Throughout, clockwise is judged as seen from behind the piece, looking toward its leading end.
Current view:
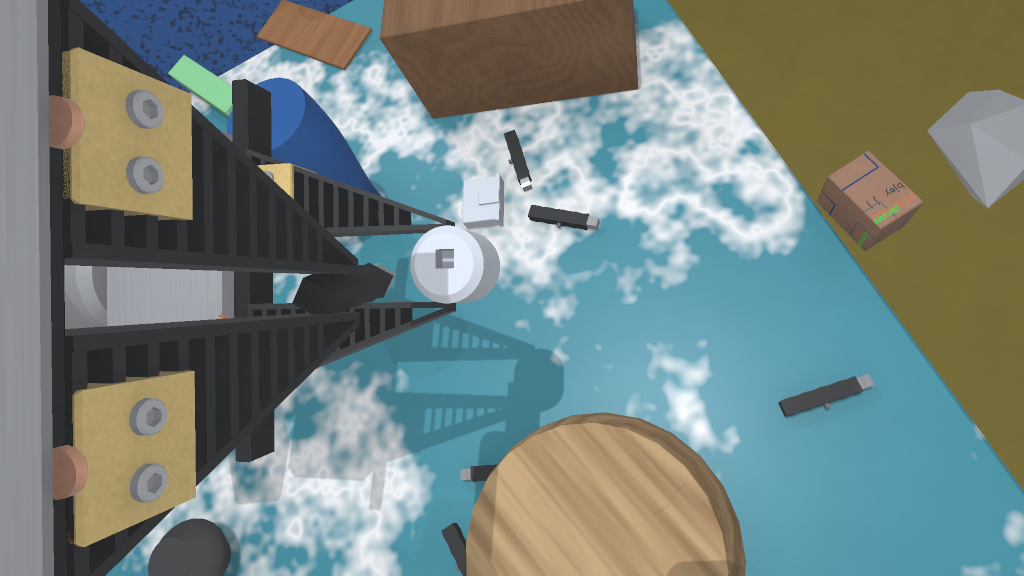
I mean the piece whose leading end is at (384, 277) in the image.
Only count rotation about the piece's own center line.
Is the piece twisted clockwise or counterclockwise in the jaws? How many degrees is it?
Clockwise, 29 degrees

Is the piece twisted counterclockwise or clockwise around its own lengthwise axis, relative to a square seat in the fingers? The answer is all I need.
Clockwise
